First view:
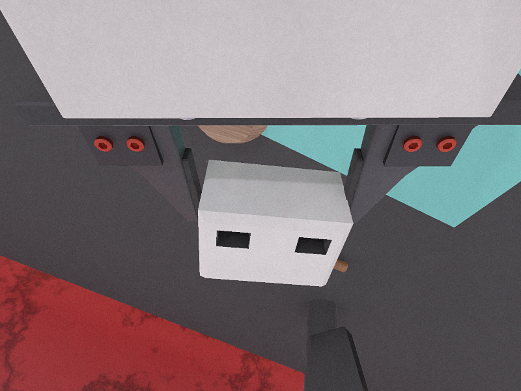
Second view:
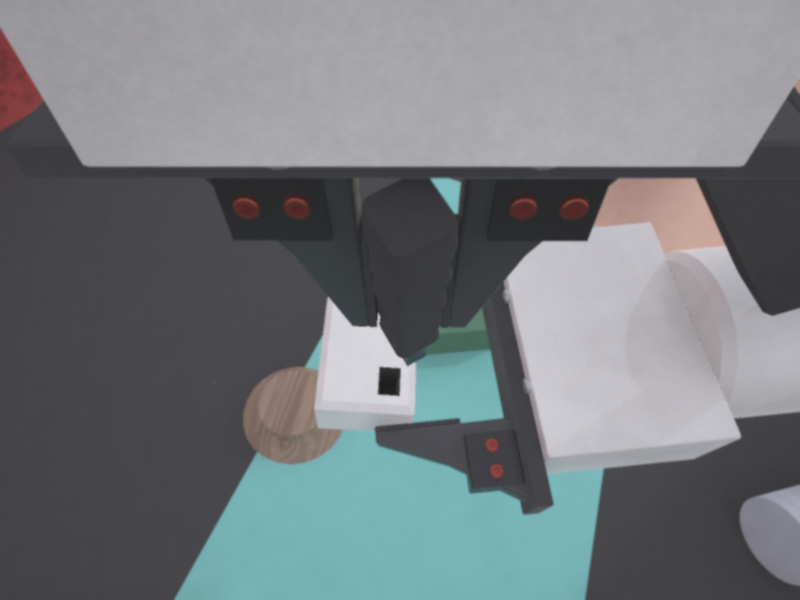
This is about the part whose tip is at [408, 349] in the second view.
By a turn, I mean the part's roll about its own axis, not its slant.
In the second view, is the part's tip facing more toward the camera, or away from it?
Away
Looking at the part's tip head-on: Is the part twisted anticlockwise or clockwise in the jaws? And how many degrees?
30.4 deg clockwise
